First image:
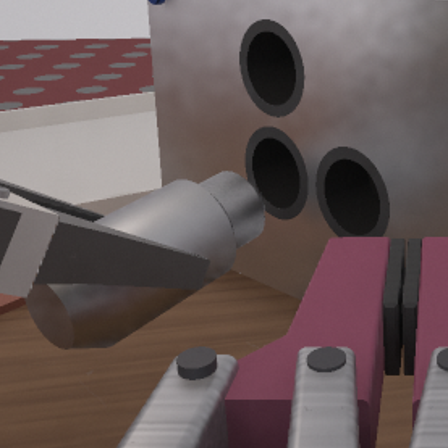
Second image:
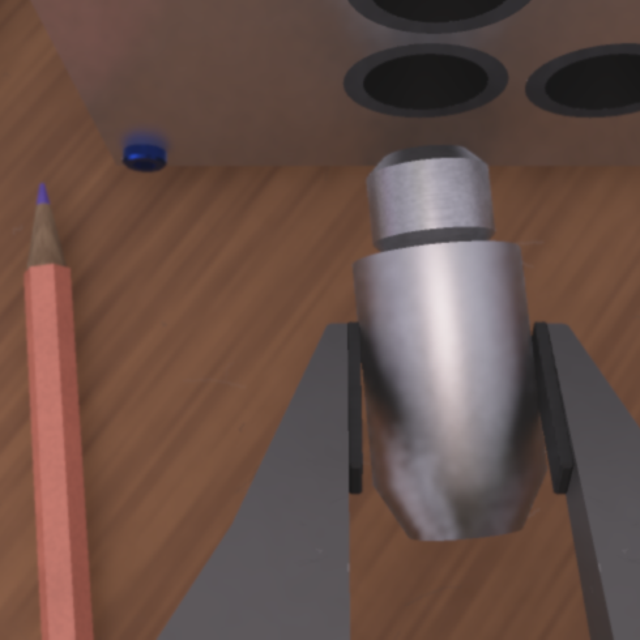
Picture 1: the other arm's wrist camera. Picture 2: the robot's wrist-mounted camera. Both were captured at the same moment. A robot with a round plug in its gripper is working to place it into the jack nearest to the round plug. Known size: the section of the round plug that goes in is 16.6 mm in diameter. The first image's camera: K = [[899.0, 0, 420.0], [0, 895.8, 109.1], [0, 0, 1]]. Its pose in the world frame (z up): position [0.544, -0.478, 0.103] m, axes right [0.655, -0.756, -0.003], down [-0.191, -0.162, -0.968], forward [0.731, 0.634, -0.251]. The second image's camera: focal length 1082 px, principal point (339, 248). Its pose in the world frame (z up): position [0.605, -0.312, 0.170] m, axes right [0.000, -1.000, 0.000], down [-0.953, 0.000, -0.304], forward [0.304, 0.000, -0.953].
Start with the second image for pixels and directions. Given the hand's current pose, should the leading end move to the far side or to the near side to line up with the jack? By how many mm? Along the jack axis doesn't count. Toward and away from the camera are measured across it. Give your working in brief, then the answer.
The second image: leading end at (424, 156), jack at (425, 83)
The first image: leading end at (245, 200), jack at (275, 173)
Let g be the gap along the axis, d the offset away from the second image's camera, and s the offset to the right in the second image
s ≈ -0.3 mm
In the second image it looks 9.9 mm out along the axis: 0.9 g + 0.44 d = 9.9
In the first image it looks 3.8 mm across the axis (down is positive): 0.95 d + 0.31 s = 3.8
Solving: g = 9.0 mm, d = 4.1 mm
Final answer: 4.1 mm to the near side
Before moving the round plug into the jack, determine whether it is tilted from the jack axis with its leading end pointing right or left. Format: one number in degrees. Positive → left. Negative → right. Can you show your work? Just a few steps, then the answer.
Leading end at (424, 156)
50 mm back along its center line: (465, 532)
If it were straight, that would be at (434, 535)
The difference has a component of 31.7 px right
At about 8.01 px/mm, that's 31.7 / 8.01 = 4.0 mm
Its rear end leans asin(4.0 / 50) = 5° that way, so its leading end points left
Final answer: 5
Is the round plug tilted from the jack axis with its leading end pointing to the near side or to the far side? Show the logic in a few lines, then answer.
If it were straight, the round plug would be seen about 68° from end-on
It's seen about 76° from end-on
Its rear end leans 76 - 68 = 8° to the far side, so its leading end points to the near side
Final answer: Near side
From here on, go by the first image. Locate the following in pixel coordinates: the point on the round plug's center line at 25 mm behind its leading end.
(157, 251)
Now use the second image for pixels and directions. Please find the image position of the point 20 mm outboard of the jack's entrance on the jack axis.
(429, 223)
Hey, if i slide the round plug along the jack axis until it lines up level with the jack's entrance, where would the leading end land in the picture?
(423, 96)
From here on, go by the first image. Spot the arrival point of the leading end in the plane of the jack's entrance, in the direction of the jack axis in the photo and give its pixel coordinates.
(276, 190)
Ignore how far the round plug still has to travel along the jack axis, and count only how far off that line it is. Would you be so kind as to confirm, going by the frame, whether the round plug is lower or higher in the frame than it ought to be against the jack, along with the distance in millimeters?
Lower, 3.8 mm
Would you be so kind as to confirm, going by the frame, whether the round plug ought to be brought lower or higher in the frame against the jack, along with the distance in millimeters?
Higher, 3.8 mm
